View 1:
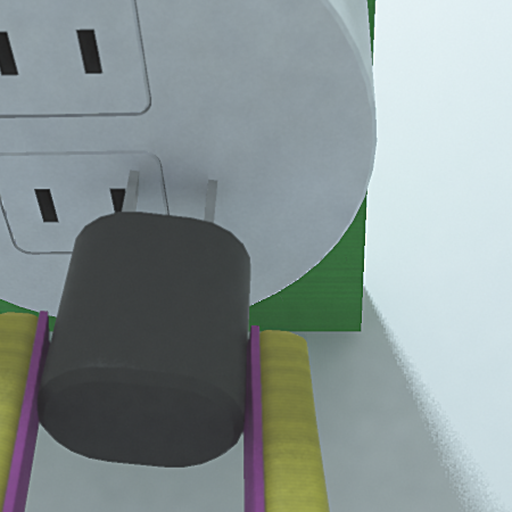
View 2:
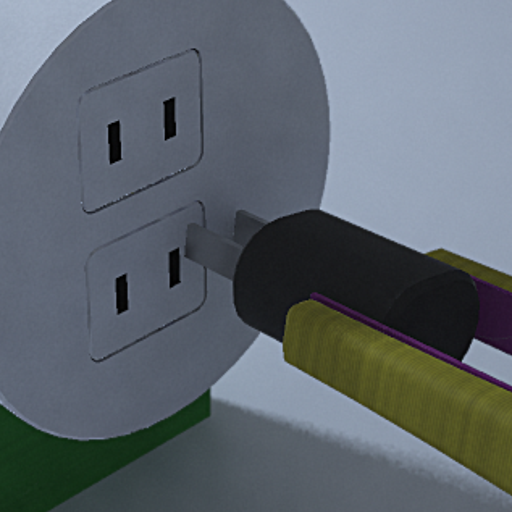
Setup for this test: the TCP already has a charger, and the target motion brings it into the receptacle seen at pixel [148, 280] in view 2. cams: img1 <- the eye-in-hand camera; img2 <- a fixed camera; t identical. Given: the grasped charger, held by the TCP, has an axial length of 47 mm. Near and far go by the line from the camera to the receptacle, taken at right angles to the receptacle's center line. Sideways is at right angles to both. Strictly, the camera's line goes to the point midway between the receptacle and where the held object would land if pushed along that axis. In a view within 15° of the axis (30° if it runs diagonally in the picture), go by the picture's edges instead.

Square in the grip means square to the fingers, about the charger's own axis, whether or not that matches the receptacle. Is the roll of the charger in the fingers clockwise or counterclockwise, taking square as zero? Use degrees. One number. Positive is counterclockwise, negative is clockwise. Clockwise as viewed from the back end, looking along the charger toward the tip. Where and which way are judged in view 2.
-0.1

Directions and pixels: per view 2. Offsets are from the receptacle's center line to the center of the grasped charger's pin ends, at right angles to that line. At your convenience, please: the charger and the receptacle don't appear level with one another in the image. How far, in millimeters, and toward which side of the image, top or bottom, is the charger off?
Toward the top, 13.1 mm

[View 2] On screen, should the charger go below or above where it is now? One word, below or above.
below

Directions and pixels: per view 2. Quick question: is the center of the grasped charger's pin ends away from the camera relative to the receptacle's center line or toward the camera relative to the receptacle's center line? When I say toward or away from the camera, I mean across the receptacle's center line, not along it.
away

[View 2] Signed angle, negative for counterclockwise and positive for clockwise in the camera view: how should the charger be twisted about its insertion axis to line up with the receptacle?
-10.4°

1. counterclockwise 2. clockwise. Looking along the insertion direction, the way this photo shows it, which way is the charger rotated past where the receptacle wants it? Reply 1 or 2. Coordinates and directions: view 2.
2

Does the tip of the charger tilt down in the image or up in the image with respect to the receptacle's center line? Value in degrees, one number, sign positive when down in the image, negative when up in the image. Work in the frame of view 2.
+1.1

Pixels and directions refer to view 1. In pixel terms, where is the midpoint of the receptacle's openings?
[83, 205]

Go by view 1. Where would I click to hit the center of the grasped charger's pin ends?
[172, 188]

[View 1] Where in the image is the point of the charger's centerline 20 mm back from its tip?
[160, 275]

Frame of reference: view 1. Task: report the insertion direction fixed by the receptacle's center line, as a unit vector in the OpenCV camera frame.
[0.05, -0.71, 0.71]

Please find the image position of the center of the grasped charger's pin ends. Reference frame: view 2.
[212, 232]

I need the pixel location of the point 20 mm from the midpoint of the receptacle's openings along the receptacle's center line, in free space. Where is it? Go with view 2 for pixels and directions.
[231, 327]

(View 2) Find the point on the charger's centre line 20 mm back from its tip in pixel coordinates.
[297, 272]

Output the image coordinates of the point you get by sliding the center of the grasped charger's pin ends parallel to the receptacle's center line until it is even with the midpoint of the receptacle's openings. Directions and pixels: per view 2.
[210, 231]

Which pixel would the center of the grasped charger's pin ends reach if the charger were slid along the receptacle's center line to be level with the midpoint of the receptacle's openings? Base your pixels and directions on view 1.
[173, 187]
